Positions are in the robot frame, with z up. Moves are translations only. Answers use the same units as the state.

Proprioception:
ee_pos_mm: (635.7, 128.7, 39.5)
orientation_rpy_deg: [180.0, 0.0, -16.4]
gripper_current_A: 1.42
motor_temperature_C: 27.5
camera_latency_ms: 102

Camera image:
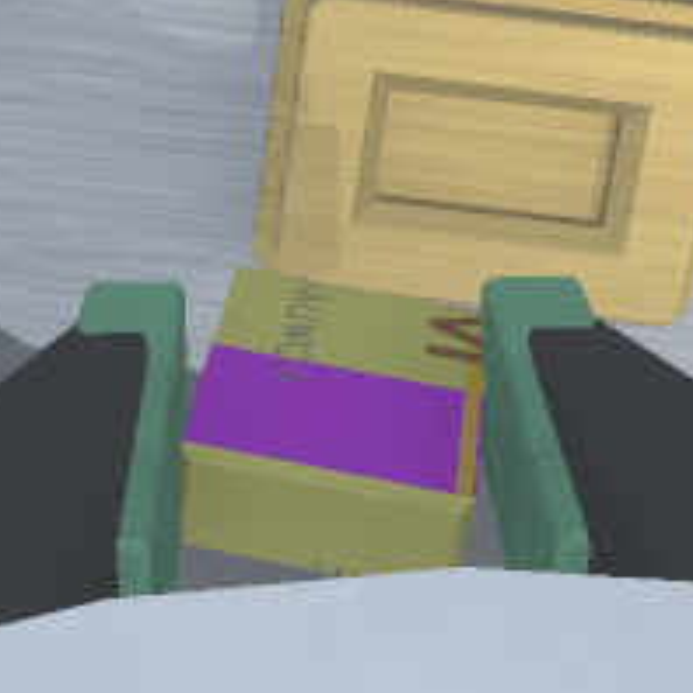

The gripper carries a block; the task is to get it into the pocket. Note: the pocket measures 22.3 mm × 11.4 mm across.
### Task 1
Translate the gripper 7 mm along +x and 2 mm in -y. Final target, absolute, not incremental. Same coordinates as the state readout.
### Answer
(642.7, 126.7, 39.5)
